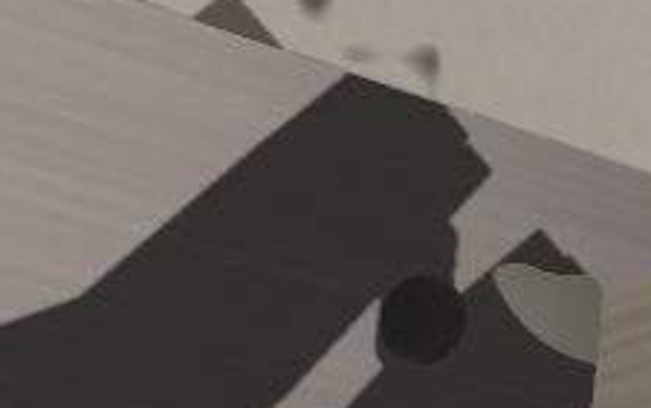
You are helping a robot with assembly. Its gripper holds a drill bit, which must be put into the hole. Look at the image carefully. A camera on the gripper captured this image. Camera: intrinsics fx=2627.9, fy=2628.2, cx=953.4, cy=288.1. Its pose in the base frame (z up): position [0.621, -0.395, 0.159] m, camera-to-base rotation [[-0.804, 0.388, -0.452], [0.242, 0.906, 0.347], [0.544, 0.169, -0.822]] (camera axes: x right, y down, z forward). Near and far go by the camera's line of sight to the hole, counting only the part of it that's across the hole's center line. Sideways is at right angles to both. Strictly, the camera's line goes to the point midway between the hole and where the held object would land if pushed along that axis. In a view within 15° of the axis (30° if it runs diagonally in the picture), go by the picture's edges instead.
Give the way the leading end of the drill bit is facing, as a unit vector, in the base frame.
[0.08, -0.22, -0.97]
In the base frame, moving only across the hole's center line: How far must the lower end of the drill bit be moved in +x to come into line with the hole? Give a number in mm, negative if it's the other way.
2.8
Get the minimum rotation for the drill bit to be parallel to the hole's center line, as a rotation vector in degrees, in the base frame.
[13, 5, 0]
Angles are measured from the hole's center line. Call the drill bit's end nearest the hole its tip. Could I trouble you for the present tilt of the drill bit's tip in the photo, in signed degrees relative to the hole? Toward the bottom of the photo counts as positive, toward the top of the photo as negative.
-5°
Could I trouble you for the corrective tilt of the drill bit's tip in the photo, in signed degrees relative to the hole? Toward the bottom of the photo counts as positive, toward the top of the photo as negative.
+5°
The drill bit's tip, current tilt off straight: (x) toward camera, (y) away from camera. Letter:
x
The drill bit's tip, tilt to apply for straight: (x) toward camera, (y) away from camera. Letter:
y
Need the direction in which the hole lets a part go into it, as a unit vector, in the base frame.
[0.00, 0.00, -1.00]
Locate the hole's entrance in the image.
(423, 319)
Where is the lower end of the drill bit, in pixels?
(524, 282)
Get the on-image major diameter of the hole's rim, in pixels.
92 px
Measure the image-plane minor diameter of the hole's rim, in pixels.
84 px
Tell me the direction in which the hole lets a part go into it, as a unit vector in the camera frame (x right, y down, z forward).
[-0.54, -0.17, 0.82]
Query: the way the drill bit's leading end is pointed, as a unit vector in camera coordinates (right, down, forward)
[-0.65, -0.33, 0.69]
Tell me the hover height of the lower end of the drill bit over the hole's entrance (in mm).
10.3 mm
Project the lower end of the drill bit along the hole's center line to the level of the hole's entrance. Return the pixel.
(450, 252)
